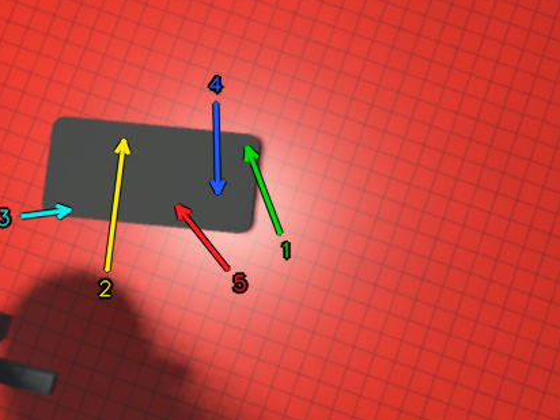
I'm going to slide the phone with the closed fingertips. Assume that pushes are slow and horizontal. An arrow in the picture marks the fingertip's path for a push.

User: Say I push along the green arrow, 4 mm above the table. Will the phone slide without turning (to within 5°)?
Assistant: No

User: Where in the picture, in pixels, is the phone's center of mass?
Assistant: [152, 174]
